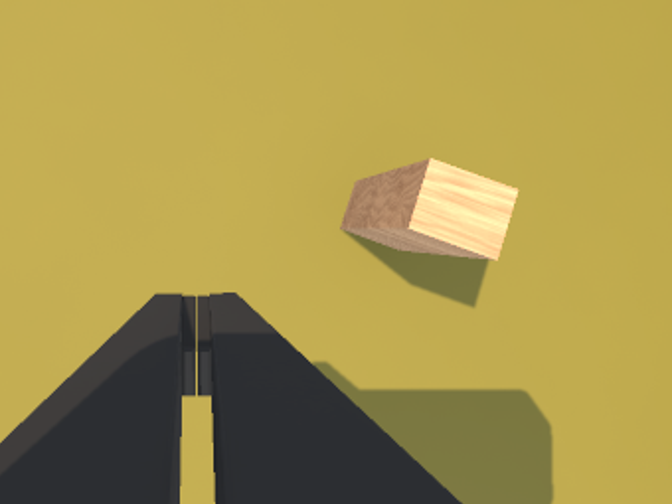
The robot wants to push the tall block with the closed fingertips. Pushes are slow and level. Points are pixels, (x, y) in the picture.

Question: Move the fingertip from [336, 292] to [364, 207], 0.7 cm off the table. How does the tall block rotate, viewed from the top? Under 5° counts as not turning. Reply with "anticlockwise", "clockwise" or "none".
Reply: clockwise
